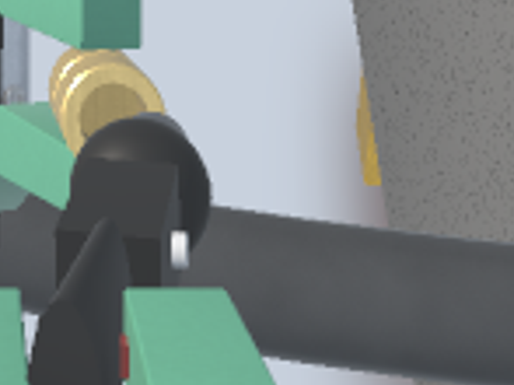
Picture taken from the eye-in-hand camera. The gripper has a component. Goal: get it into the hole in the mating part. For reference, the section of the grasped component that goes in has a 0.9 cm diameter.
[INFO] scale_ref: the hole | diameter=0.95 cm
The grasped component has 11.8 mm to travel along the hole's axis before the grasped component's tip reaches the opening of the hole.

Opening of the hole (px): (114, 119)
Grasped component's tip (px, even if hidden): (154, 146)
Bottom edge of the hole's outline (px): (115, 156)
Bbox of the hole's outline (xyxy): [79, 83, 148, 156]
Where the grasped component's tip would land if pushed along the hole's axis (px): (140, 127)
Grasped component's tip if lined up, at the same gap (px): (126, 138)

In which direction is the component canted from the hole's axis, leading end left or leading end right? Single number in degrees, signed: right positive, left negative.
15

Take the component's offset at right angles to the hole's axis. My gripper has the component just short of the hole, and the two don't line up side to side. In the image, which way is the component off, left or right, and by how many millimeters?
Right, 4 mm

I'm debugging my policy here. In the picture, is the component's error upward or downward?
Downward

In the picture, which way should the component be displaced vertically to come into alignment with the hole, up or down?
Up

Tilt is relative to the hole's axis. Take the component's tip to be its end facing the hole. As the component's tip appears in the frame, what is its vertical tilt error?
Tip tilted up

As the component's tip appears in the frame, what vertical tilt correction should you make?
Tip tilted down
